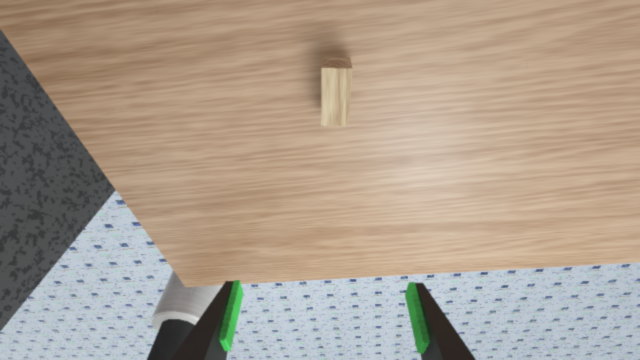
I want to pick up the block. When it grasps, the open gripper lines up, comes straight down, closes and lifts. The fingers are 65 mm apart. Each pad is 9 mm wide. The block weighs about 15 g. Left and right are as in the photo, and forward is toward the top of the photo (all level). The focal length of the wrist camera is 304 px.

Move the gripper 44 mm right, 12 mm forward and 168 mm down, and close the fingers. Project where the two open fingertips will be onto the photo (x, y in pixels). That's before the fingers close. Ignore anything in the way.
[339, 88] and [420, 89]

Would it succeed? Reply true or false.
false
